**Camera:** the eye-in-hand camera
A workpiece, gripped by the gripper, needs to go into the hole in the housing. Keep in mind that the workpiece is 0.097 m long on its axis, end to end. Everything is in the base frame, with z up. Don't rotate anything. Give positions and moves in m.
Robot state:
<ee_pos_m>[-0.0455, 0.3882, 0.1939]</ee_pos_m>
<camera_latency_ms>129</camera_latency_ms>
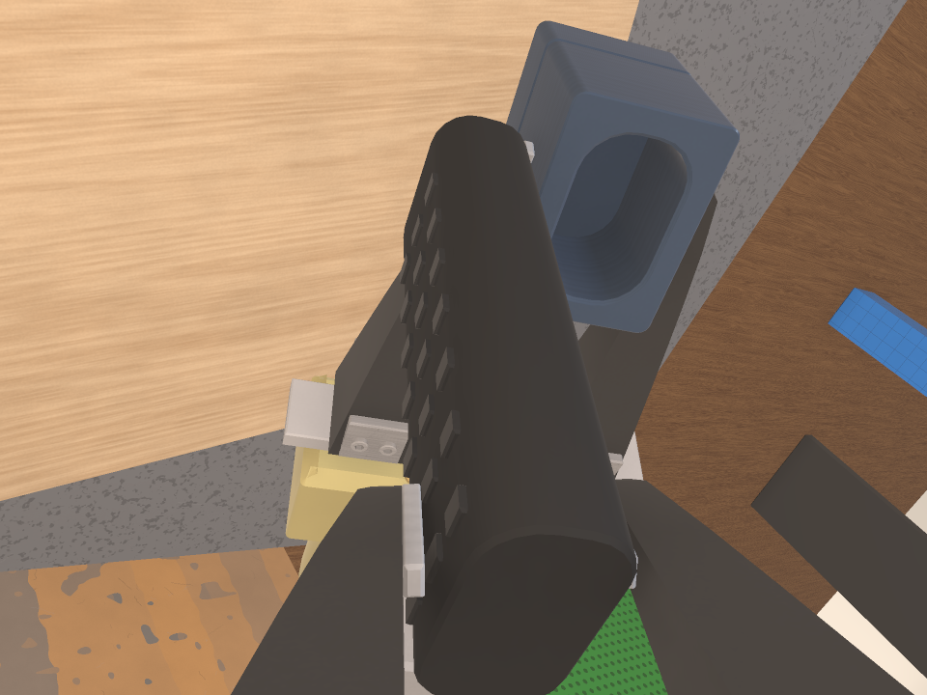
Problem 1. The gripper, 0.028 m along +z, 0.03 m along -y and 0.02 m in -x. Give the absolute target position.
[-0.0655, 0.3582, 0.2219]
